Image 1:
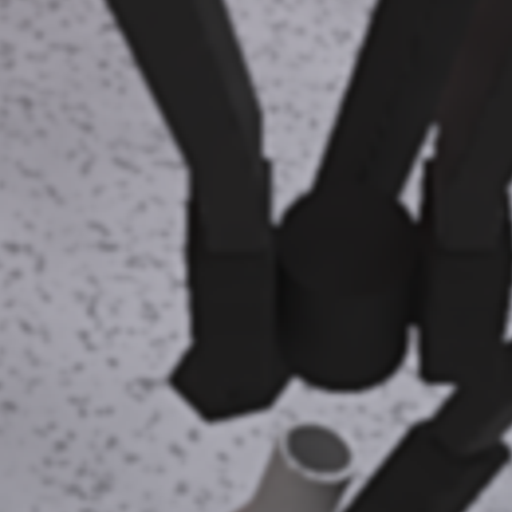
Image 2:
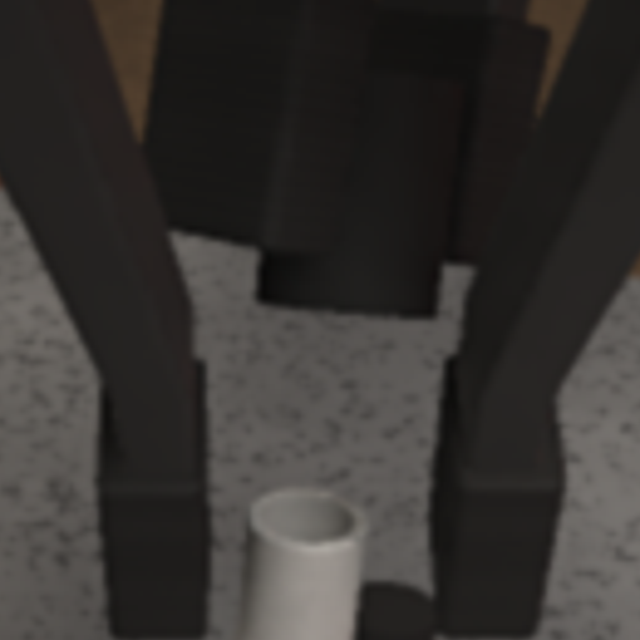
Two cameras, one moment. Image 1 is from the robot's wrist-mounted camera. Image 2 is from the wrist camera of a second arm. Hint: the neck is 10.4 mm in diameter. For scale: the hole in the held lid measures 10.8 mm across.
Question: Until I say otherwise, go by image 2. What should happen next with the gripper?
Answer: Tilt the held lid's rear end 22° to the near side, pivoting on its lower end. Move the held lid 1.3 mm left and 2.6 mm to the near side. Then guide it straight on.
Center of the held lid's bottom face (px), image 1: (343, 338)
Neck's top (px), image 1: (318, 449)
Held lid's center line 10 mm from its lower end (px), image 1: (345, 287)
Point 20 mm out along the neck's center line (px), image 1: (370, 330)
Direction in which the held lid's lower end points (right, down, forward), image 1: [0.04, 0.53, 0.84]
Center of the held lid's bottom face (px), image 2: (345, 311)
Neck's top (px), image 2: (307, 518)
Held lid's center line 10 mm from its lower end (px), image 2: (358, 187)
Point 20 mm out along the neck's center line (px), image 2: (330, 304)
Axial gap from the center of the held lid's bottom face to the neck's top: 18.4 mm
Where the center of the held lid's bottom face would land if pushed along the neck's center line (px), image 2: (323, 505)
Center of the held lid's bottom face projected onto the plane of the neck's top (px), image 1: (296, 448)
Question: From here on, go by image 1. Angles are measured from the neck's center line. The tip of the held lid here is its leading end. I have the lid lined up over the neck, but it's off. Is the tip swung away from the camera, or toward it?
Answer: Away from the camera.
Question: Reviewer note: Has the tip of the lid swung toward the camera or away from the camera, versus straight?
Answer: The tip has swung 19° away from the camera.
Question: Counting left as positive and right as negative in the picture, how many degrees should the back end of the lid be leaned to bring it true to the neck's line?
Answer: -11°
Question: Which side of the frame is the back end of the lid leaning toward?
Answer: Left
